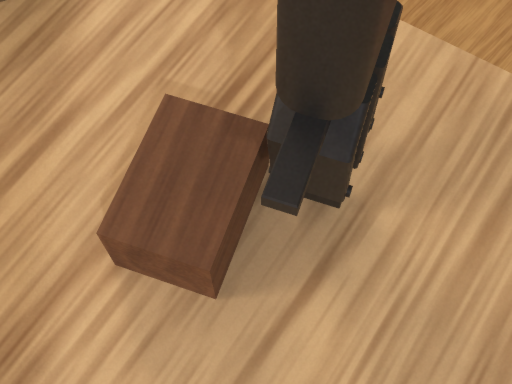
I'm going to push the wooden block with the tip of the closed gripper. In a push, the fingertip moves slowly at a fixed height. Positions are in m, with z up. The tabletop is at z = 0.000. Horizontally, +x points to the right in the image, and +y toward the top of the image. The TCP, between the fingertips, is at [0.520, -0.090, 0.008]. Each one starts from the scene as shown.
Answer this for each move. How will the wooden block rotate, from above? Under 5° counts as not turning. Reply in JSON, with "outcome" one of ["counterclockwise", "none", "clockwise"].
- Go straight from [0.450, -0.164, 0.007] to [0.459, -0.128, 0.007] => {"outcome": "none"}
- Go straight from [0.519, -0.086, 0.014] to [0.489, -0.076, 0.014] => {"outcome": "counterclockwise"}
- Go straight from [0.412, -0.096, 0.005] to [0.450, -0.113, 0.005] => {"outcome": "counterclockwise"}
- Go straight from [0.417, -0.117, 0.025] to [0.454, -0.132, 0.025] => {"outcome": "counterclockwise"}
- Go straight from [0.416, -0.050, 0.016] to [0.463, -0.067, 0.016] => {"outcome": "clockwise"}
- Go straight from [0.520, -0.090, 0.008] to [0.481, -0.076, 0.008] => {"outcome": "counterclockwise"}
